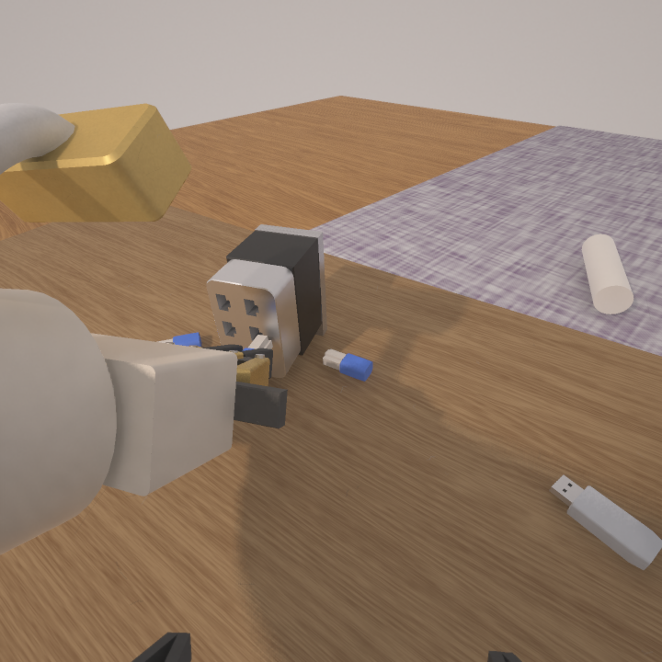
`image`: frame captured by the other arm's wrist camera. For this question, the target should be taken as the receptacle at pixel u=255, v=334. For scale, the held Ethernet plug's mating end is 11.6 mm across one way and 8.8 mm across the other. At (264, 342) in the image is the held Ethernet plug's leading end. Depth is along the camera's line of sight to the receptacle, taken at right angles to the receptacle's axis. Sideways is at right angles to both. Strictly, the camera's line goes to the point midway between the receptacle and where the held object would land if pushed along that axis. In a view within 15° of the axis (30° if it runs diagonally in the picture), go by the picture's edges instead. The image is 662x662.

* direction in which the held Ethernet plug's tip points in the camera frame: [0.32, -0.58, 0.75]
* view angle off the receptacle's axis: 49°
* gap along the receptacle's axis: 4.2 mm
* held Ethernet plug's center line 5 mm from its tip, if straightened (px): (261, 347)
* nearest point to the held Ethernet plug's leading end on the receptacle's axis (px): (252, 338)
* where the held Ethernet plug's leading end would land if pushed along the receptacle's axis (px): (267, 338)

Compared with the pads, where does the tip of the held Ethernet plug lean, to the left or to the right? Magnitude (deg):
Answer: Unclear from this view: somewhere between 19° left and 10° right. A closer look or another angle would help.

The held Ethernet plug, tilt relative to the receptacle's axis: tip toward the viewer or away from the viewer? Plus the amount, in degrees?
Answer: 1° away
